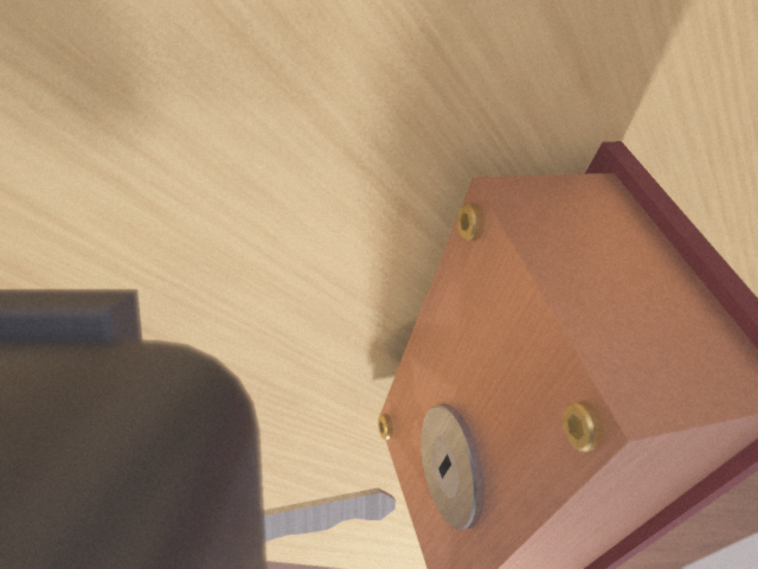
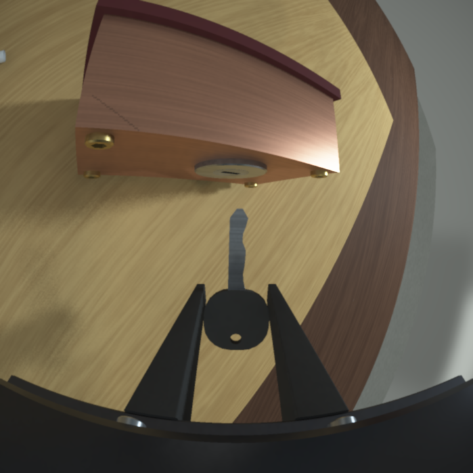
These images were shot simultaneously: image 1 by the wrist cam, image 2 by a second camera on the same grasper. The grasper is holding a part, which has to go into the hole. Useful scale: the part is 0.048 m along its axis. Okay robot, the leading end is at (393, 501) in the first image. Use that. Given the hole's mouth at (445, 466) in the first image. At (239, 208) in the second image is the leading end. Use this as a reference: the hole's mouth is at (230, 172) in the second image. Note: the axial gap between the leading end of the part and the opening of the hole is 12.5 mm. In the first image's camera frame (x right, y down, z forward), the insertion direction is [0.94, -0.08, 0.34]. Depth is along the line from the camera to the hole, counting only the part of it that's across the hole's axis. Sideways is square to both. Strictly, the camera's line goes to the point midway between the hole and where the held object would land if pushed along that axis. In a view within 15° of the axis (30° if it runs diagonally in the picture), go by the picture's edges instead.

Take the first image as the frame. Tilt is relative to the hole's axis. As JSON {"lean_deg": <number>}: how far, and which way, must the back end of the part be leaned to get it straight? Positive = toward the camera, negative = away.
{"lean_deg": -2.0}
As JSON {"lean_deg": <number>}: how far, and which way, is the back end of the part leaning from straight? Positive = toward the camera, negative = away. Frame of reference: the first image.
{"lean_deg": 2.0}
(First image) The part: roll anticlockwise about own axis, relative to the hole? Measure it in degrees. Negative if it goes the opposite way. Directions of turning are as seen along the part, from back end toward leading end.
+35.1
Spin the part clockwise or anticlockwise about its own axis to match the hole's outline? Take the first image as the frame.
Clockwise
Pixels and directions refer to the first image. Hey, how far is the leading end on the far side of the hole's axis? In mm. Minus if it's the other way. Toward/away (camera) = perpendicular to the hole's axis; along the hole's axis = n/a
-1.2
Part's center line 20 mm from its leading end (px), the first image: (291, 522)
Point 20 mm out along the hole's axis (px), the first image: (350, 485)
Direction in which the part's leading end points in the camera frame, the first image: [0.93, -0.06, 0.36]
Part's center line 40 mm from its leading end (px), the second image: (236, 327)
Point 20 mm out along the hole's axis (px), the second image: (230, 231)
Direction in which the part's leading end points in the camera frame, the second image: [0.03, -1.00, -0.04]
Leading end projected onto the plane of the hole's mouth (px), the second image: (239, 170)
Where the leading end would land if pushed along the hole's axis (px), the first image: (452, 489)
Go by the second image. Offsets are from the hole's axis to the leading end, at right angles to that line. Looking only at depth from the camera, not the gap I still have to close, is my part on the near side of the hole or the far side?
It's on the near side.
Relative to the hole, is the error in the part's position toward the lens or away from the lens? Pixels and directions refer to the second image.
Toward the lens
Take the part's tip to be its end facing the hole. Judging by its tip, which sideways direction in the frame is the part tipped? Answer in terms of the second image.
Right
